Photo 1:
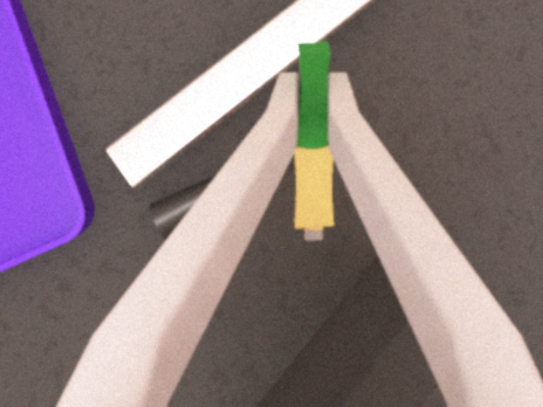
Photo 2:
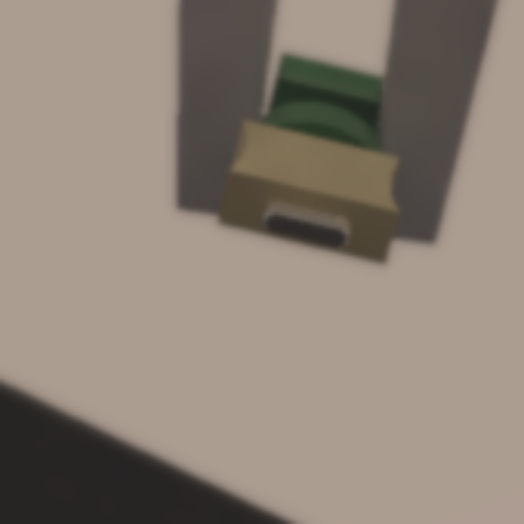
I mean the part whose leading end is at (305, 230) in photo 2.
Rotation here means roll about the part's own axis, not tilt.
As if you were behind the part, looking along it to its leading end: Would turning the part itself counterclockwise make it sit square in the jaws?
No
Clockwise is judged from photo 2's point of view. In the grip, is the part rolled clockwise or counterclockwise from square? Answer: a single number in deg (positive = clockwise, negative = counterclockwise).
6
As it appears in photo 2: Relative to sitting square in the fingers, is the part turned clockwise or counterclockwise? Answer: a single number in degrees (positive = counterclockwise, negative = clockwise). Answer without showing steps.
-6
